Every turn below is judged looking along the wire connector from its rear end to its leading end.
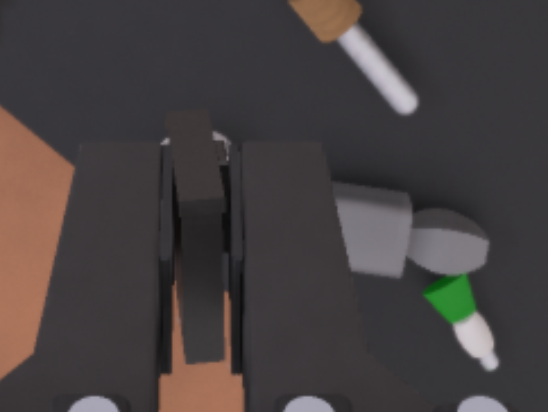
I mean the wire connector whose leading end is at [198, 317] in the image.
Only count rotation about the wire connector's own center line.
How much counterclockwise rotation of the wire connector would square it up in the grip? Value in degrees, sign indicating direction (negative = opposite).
-5.9
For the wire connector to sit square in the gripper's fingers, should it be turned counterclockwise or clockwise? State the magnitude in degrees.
Clockwise, 5.9 degrees
